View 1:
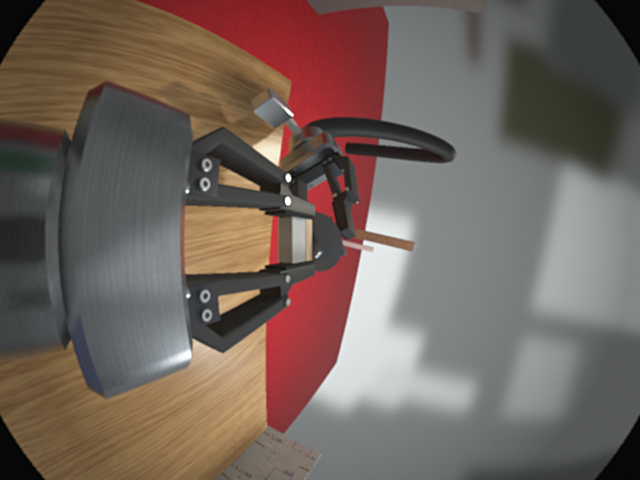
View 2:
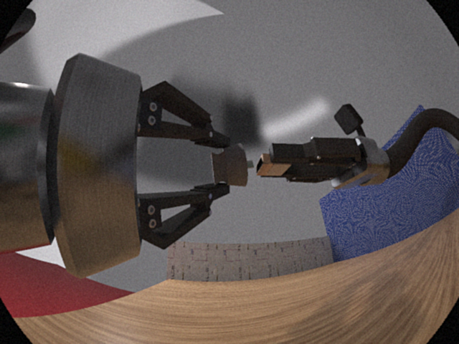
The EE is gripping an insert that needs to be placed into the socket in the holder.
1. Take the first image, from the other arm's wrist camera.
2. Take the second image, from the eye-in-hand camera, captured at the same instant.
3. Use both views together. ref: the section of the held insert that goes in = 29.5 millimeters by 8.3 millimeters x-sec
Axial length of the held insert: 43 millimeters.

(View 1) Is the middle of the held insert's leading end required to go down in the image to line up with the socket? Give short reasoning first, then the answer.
Leading end at (312, 241), socket at (305, 240)
Gap along the axis ≈ 9.8 mm
Pushed straight in, it lands at (307, 241)
Its miss has a component of 1.6 px down in the image
Scale that way ≈ 1.17 px/mm
Offset = 1.6 / 1.17 = 1.4 mm
=> no

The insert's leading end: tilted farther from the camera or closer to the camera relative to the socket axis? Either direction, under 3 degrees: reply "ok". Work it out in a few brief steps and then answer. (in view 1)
Leading end at (312, 241)
30 mm back along its center line: (321, 241)
If it were straight, that would be at (325, 241)
The difference has a component of 3.6 px farther from the camera
At about 0.9 px/mm, that's 3.6 / 0.9 = 4.0 mm
Its tail end leans asin(4.0 / 30) = 8° that way, so its leading end points closer to the camera
=> closer

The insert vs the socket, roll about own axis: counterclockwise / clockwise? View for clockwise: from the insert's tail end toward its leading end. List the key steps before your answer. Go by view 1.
Across its leading end, its midline runs from (306, 227) to (318, 255)
Matched to the socket, that would run from (312, 226) to (312, 256)
So it's rolled about 24° clockwise
=> clockwise

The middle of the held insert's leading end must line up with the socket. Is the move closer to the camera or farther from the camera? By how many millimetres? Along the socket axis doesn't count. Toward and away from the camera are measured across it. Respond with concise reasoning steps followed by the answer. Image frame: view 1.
View 1: leading end at (312, 241), socket at (305, 240)
View 2: leading end at (250, 164), socket at (259, 165)
Let g be the gap along the axis, d the offset away from view 1's camera, and s the offset downward in view 1
s ≈ 1.3 mm
In view 1 it looks 6.2 mm out along the axis: 0.47 g - 0.88 d + 0.01 s = 6.2
In view 2 it looks 9.9 mm out along the axis: 0.97 g - 0.1 d + 0.22 s = 9.9
Solving: g = 9.7 mm, d = -1.8 mm
=> 1.8 mm farther
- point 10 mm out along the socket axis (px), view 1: (310, 240)
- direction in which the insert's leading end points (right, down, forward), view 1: [-0.29, 0.00, -0.96]
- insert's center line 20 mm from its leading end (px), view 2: (233, 165)
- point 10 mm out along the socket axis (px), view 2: (250, 165)
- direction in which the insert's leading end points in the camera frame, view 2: [0.99, -0.12, 0.11]
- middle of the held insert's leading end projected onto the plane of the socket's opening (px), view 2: (258, 164)

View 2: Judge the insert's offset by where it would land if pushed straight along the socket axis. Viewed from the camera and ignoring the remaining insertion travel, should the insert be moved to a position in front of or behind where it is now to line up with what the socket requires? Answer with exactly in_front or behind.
in_front

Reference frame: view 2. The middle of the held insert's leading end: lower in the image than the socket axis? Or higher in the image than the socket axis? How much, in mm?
1.1 mm higher
